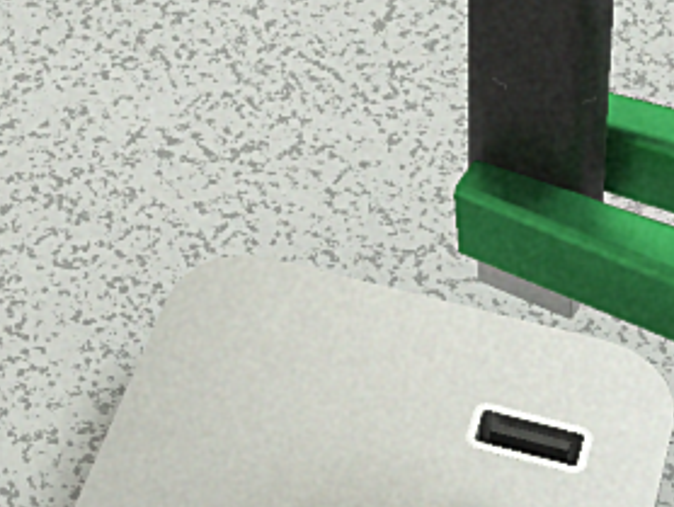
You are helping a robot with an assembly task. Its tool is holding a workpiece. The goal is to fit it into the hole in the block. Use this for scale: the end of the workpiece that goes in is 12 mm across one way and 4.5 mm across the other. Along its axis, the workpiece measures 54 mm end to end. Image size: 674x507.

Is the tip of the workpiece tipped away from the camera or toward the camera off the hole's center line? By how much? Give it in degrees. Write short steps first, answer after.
If it were straight, the workpiece would be seen about 42° from end-on
It's seen about 38° from end-on
Its top leans 42 - 38 = 4° toward the camera, so its tip points away from the camera
=> Away, 4°
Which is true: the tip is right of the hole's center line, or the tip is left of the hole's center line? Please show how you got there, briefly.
Tip at [532, 287], hole at [529, 437]
Gap along the axis ≈ 24.2 mm
Pushed straight in, it lands at [515, 420]
Its miss has a component of 16.7 px left
Scale that way ≈ 8.39 px/mm
Offset = 16.7 / 8.39 = 2.0 mm
=> Left
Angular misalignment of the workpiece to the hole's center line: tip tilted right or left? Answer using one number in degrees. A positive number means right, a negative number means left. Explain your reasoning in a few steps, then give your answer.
Tip at [532, 287]
30 mm back along its center line: [537, 111]
If it were straight, that would be at [557, 101]
The difference has a component of 18.5 px left
At about 9.47 px/mm, that's 18.5 / 9.47 = 2.0 mm
Its top leans asin(2.0 / 30) = 4° that way, so its tip points right
=> 4
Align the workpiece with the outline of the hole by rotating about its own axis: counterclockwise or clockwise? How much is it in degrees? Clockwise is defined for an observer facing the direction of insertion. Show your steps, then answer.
Across its tip, its midline runs from [485, 268] to [580, 307]
Matched to the hole, that would run from [481, 277] to [584, 298]
So it's rolled about 14° clockwise
=> Counterclockwise, 14°
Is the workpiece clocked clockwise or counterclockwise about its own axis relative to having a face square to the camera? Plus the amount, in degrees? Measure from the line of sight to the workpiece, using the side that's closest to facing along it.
Clockwise, 25°
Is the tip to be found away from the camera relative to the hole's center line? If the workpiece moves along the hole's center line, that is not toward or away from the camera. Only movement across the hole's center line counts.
Yes
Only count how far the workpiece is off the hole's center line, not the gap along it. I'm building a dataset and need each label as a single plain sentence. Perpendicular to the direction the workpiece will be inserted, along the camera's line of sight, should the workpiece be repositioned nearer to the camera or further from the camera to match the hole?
It should be repositioned nearer to the camera.
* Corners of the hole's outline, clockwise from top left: [483, 408], [585, 434], [576, 467], [473, 441]
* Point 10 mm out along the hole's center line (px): [536, 384]
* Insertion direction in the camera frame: [0.00, 0.75, 0.66]
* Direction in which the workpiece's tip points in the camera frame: [0.07, 0.72, 0.69]
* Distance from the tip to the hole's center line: 3.0 mm
